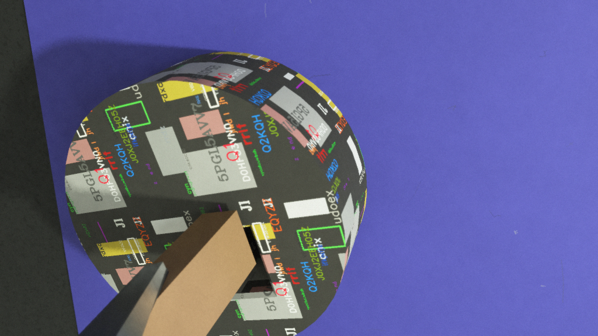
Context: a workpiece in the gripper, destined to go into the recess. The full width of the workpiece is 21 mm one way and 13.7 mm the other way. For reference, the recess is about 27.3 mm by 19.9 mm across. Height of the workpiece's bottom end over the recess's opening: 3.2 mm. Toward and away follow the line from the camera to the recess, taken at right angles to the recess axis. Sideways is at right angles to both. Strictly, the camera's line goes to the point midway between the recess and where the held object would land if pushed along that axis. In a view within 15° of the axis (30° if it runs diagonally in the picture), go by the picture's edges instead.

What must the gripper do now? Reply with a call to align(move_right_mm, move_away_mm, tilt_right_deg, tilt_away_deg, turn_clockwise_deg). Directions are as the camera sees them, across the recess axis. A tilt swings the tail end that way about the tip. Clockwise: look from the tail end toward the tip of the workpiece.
align(7.0, 10.9, 2, -2, 0)
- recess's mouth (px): [235, 264]
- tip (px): [229, 238]
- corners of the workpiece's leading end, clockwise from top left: [202, 213], [236, 209], [256, 263], [222, 265]
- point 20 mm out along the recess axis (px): [211, 300]
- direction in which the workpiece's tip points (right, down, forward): [0.33, -0.42, 0.85]
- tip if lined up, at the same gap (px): [232, 269]
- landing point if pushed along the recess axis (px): [233, 233]
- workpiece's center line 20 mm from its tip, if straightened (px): [203, 273]
